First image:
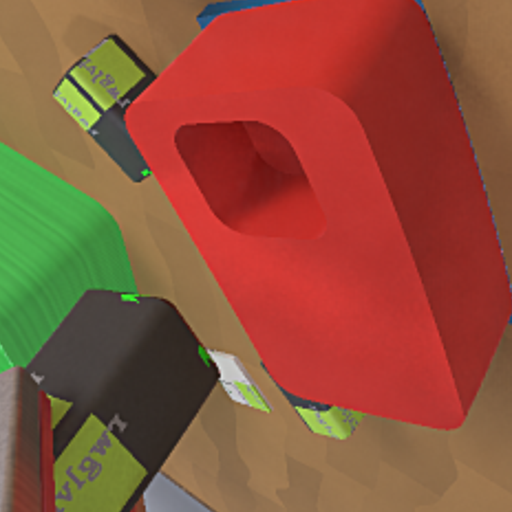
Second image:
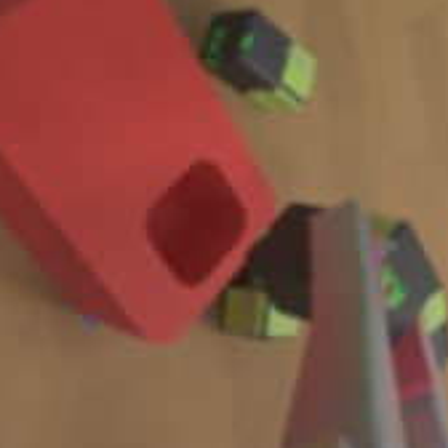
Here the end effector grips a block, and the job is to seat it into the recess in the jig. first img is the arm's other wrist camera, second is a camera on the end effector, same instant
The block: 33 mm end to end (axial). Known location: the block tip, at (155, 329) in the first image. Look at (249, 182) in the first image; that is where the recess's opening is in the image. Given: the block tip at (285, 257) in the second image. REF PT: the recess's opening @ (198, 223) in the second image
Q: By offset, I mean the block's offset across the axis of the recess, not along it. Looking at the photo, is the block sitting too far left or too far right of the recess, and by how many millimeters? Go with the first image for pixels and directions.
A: Too far right, 2.8 mm

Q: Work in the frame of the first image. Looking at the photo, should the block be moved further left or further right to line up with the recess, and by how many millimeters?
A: Further left, 2.8 mm

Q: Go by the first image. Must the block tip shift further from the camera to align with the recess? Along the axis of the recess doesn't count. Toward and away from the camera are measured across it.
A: yes

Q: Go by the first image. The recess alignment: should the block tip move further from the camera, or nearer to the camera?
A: further

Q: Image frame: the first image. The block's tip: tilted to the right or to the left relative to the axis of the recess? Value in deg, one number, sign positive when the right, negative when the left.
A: -4

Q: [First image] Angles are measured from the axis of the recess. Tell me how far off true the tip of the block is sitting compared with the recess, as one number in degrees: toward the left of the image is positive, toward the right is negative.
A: 4°

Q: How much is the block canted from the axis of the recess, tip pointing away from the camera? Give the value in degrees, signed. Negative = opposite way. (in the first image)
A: 0
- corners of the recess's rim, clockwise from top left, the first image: (162, 125), (279, 118), (336, 242), (224, 233)
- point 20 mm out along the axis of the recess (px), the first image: (186, 262)
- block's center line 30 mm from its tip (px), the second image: (389, 281)
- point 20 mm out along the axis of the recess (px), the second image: (254, 235)
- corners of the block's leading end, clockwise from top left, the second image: (291, 202), (324, 256), (279, 311), (242, 257)
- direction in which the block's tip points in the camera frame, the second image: [-0.71, -0.04, 0.70]
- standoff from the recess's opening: 33.6 mm
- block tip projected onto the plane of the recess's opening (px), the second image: (187, 234)
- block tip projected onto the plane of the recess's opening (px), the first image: (268, 183)

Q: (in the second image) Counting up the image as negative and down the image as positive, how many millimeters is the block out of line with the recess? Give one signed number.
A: +3.3 mm

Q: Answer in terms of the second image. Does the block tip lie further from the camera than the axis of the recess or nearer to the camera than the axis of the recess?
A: nearer
